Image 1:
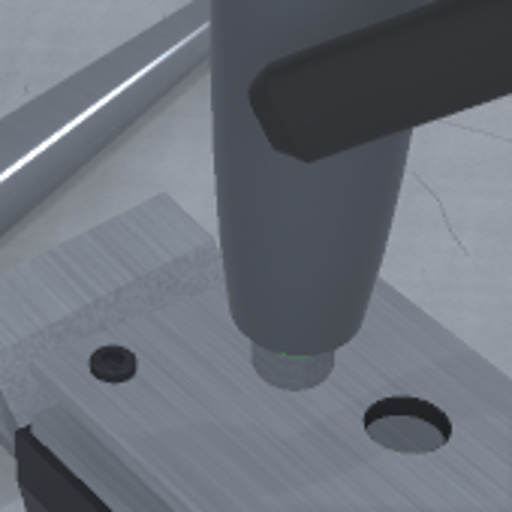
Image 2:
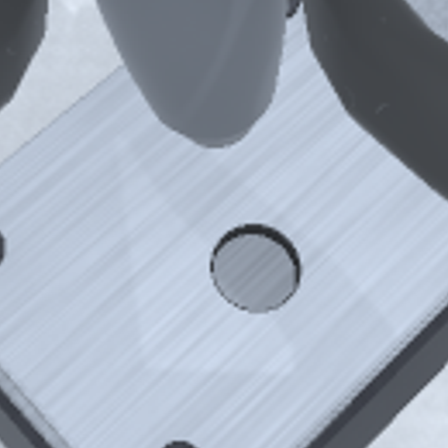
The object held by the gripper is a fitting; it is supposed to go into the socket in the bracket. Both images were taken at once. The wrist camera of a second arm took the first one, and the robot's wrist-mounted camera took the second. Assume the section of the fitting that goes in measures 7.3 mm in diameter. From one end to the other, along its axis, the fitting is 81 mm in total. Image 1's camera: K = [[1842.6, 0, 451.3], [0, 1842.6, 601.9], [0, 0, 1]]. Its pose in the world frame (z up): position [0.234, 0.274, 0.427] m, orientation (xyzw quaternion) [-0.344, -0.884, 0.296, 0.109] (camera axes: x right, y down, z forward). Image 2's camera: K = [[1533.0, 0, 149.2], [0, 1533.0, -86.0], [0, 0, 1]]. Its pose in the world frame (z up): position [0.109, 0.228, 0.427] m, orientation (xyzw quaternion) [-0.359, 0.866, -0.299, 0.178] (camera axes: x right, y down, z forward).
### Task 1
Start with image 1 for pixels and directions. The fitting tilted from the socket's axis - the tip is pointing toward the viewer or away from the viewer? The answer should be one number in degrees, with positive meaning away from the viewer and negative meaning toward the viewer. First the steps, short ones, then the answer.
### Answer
If it were straight, the fitting would be seen about 52° from end-on
It's seen about 43° from end-on
Its tail end leans 52 - 43 = 9° toward the viewer, so its tip points away from the viewer
Answer: 9
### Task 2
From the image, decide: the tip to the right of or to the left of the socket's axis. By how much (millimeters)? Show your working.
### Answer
Tip at (292, 361), socket at (407, 424)
Gap along the axis ≈ 9.1 mm
Pushed straight in, it lands at (284, 439)
Its miss has a component of 120.0 px to the left
Scale that way ≈ 10.84 px/mm
Offset = 120.0 / 10.84 = 11.1 mm
Answer: 11.1 mm left
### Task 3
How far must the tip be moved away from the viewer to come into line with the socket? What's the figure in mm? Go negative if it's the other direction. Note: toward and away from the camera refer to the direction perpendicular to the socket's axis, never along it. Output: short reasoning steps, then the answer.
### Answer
Image 1: tip at (292, 361), socket at (407, 424)
Image 2: tip at (216, 112), socket at (256, 267)
Let g be the gap along the axis, d the offset away from image 1's camera, and s the offset to the right in image 1
s ≈ -11.1 mm
In image 1 it looks 3.8 mm out along the axis: 0.77 g + 0.63 d + 0.03 s = 3.8
In image 2 it looks -7.6 mm across the axis (right is positive): 0.96 d + 0.29 s = -7.6
Solving: g = 9.1 mm, d = -4.6 mm
Answer: 4.6
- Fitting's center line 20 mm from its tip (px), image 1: (306, 189)
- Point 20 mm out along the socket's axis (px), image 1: (436, 246)
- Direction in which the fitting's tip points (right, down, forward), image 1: [-0.13, 0.57, 0.81]
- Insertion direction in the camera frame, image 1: [-0.14, 0.70, 0.70]
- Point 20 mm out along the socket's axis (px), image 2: (282, 185)
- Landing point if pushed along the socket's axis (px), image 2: (208, 152)
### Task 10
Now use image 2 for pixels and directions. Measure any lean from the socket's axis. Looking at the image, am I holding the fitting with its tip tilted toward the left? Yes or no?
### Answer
No
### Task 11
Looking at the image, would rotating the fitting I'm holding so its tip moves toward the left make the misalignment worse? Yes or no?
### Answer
No
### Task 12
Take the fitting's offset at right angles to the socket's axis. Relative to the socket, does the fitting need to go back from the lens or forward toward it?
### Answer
Forward toward the lens, 9.8 mm.
